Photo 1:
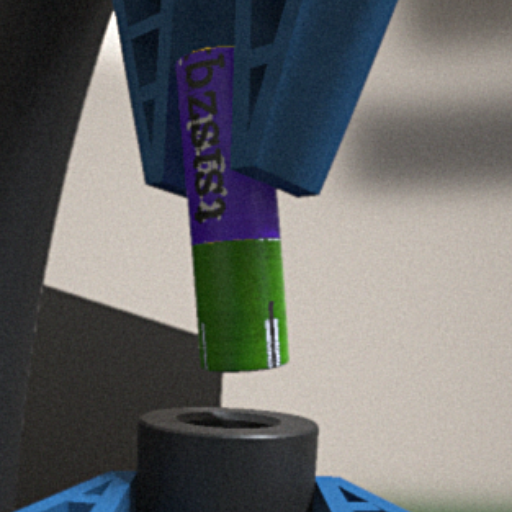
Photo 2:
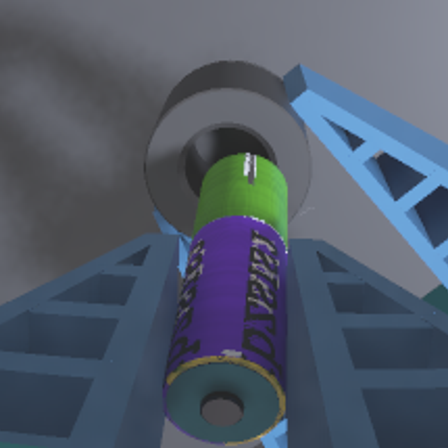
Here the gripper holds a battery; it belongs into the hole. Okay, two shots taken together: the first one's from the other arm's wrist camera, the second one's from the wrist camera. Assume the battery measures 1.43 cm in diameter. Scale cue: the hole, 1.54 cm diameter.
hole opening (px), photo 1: [228, 419]
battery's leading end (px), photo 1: [245, 365]
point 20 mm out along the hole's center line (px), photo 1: [233, 298]
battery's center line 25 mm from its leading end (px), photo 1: [233, 209]
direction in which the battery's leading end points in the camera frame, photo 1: [0.08, 0.99, 0.12]
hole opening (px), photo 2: [227, 171]
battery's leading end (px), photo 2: [244, 191]
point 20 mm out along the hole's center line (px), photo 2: [222, 215]
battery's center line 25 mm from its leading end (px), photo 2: [235, 279]
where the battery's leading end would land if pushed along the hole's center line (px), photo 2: [245, 172]
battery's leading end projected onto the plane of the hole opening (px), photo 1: [242, 422]
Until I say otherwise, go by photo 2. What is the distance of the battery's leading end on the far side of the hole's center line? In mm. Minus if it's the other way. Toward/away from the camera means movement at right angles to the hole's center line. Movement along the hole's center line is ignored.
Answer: 0.0
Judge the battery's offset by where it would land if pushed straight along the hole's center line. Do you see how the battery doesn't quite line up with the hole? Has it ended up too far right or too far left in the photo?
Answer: It's ended up too far right.
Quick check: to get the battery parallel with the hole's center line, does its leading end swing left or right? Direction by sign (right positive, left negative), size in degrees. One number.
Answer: -1
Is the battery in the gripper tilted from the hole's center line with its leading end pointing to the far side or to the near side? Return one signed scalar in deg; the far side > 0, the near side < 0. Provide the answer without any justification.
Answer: -8
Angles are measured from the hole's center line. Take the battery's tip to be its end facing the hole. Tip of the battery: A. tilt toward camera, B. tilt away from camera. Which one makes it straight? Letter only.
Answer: B
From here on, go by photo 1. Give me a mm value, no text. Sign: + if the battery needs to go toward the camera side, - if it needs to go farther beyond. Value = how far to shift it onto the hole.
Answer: -2.2
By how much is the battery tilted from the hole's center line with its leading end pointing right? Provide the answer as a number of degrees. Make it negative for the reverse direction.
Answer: 6
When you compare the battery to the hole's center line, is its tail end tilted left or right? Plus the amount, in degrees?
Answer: left, 6°
